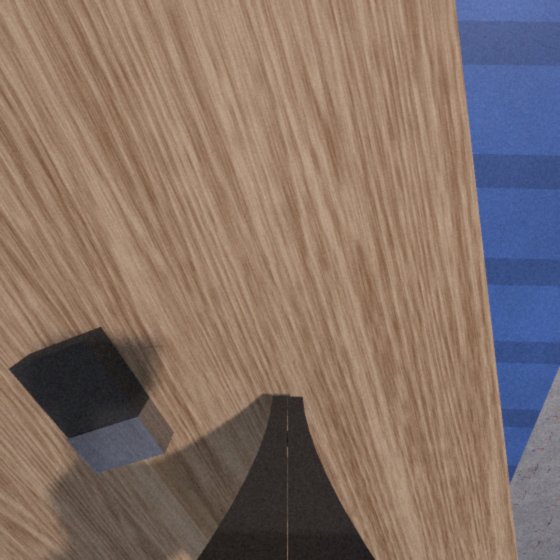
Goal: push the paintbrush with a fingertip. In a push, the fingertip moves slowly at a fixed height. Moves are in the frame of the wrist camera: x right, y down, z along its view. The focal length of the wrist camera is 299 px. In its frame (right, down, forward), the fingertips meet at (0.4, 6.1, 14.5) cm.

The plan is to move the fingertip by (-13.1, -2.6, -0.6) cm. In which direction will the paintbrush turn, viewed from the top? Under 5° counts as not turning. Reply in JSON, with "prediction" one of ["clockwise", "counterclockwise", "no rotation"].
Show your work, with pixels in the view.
The push goes from (287, 405) to (5, 355).
In the view, it goes mostly left.
The center of mass is at (132, 448). Projected to the push's height, it's at (130, 452).
The push's line passes above the center of mass.
Pushing left, above the center of mass, turns it counterclockwise.
Answer: {"prediction": "counterclockwise"}
